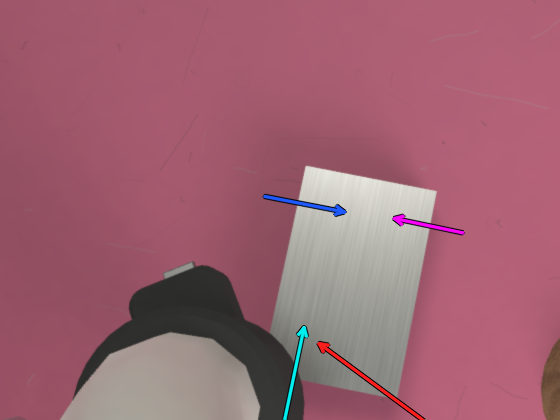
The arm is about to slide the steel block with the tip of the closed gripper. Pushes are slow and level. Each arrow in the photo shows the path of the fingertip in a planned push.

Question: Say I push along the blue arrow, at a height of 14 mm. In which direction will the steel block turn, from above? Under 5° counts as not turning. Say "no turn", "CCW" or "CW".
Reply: CW
